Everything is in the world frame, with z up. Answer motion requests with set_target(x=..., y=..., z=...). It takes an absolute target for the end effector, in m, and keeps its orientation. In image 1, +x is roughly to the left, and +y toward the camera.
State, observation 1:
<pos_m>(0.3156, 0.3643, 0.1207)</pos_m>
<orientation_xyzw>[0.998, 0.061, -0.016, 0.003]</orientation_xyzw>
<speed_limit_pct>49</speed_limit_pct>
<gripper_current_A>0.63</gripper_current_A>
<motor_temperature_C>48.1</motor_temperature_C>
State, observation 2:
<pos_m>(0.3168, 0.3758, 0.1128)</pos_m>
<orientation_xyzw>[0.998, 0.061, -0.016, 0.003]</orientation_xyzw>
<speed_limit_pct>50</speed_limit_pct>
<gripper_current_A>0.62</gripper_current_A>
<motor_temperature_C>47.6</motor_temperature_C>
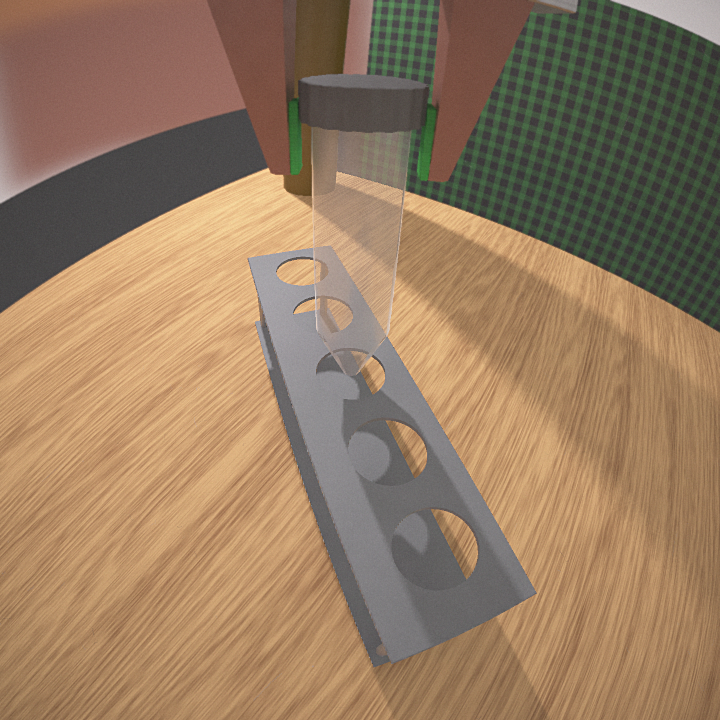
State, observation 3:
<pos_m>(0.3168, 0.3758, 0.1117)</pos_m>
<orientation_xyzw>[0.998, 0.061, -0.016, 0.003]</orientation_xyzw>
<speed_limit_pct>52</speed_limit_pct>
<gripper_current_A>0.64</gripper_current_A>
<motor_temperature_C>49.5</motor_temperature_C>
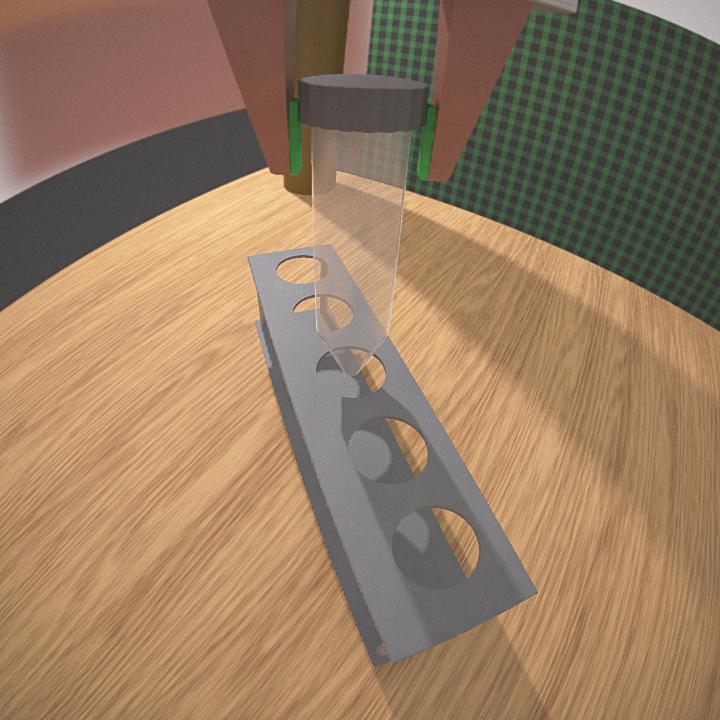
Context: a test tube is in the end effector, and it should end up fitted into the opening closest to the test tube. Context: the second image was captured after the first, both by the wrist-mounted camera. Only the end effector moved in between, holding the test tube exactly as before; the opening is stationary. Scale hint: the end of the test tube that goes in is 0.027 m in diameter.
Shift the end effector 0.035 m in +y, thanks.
set_target(x=0.3168, y=0.4108, z=0.1117)
